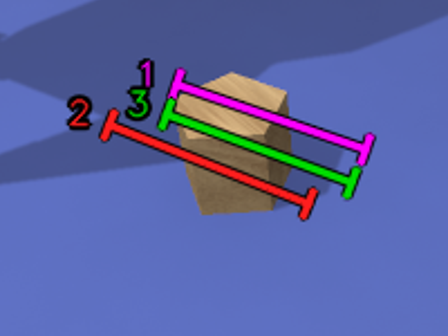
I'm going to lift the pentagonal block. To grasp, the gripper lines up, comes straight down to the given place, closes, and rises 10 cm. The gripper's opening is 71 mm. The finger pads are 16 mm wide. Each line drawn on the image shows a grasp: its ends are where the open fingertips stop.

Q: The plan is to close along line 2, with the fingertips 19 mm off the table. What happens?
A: A finger catches its edge, and pushes it aside.
